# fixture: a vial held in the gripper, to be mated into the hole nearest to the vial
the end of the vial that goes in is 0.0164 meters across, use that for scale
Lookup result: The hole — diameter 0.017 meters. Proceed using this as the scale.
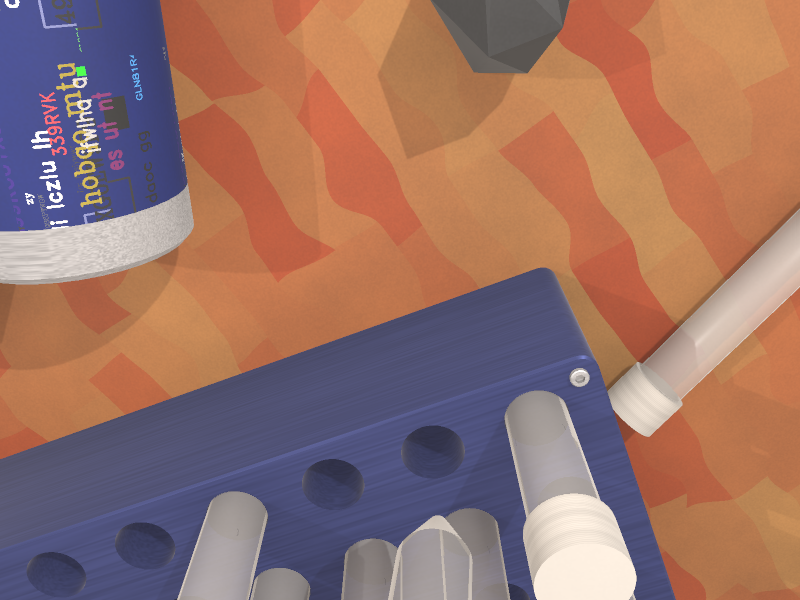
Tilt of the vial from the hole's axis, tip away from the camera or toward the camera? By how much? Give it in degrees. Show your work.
If it were straight, the vial would be seen about 40° from end-on
It's seen about 33° from end-on
Its back end leans 40 - 33 = 7° toward the camera, so its tip points away from the camera
=> away, 7 degrees
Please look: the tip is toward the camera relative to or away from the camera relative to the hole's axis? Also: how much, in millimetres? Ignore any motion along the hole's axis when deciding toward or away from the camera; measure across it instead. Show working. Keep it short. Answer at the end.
Tip at [438, 523], hole at [432, 452]
Gap along the axis ≈ 29.6 mm
Pushed straight in, it lands at [433, 448]
Its miss has a component of 3.9 px toward the camera
Scale that way ≈ 3.15 px/mm
Offset = 3.9 / 3.15 = 1.2 mm
=> toward, 1.2 mm
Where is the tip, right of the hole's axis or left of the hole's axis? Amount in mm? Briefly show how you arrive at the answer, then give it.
Tip at [438, 523], hole at [432, 452]
Gap along the axis ≈ 29.6 mm
Pushed straight in, it lands at [433, 448]
Its miss has a component of 0.4 px right
Scale that way ≈ 3.77 px/mm
Offset = 0.4 / 3.77 = 0.1 mm
=> right, 0.1 mm
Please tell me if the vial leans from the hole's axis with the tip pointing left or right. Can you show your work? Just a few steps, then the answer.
Tip at [438, 523]
20 mm back along its center line: [432, 577]
If it were straight, that would be at [442, 587]
The difference has a component of 9.3 px left
At about 4.83 px/mm, that's 9.3 / 4.83 = 1.9 mm
Its back end leans asin(1.9 / 20) = 5° that way, so its tip points right
=> right
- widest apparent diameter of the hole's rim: 64 px
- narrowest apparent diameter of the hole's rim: 53 px
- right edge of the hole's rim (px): [464, 450]
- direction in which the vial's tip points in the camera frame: [0.10, -0.29, 0.95]
